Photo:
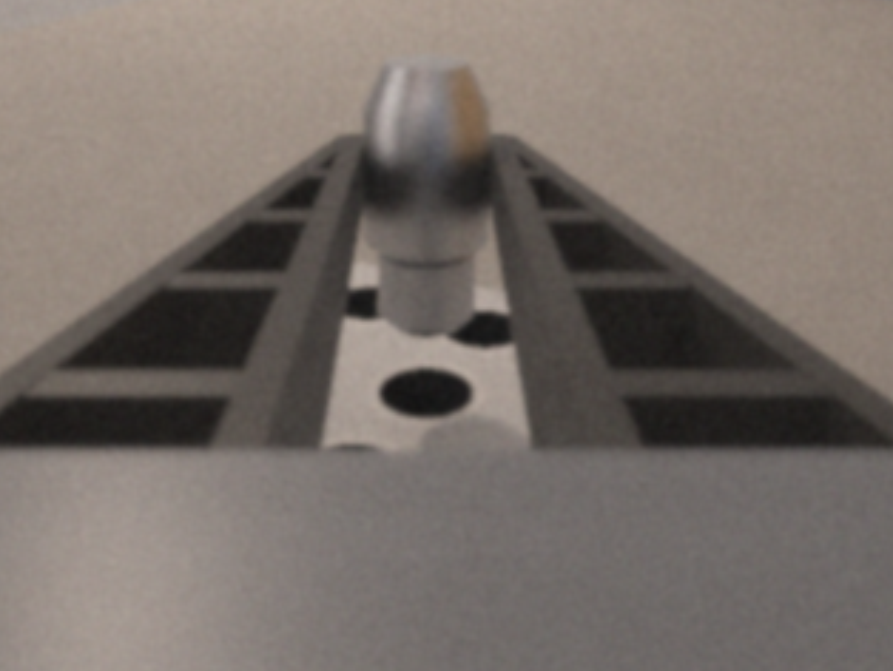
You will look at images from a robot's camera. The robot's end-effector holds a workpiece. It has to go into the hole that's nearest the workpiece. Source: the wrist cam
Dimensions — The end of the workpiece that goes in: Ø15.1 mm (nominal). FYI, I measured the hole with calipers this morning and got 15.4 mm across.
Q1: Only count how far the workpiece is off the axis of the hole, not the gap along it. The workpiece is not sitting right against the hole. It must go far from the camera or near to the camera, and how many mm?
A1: Far from the camera, by 1 mm.
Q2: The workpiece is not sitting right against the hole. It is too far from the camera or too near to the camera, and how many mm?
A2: Too near to the camera, by 1 mm.
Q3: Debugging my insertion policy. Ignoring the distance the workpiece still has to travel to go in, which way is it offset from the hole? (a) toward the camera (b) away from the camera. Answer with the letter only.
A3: a
